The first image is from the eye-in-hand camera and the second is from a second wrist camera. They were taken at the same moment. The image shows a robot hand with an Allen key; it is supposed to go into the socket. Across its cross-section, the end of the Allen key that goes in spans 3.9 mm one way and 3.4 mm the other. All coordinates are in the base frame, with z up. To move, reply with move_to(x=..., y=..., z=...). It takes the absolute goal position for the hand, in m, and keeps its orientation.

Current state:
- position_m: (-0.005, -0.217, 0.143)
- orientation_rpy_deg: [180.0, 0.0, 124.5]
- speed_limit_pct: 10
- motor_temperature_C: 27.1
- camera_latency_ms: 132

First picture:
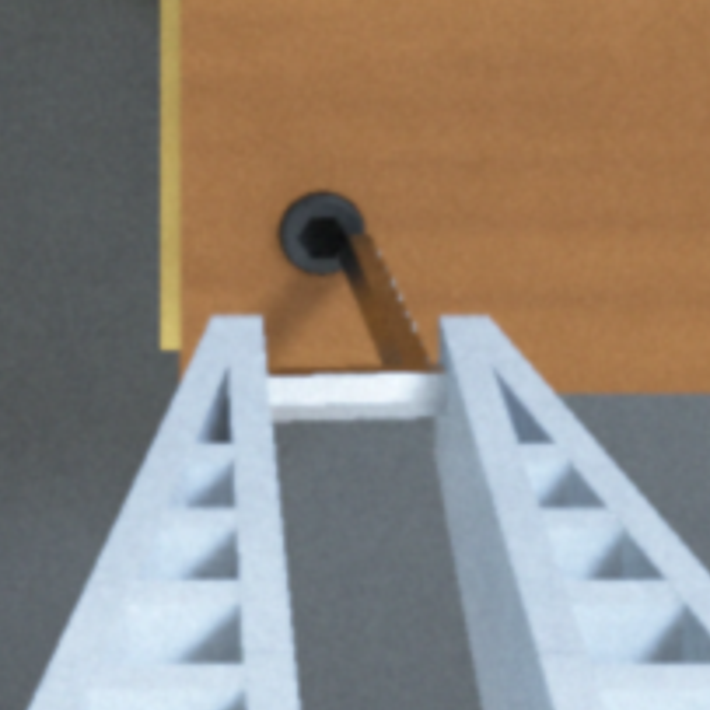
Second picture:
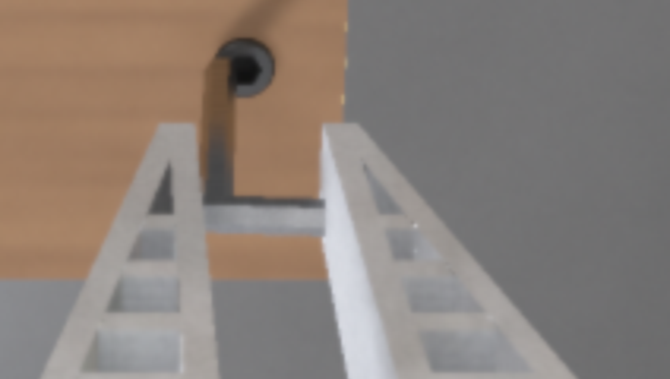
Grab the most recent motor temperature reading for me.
27.1 C
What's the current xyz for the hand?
(-0.005, -0.217, 0.143)
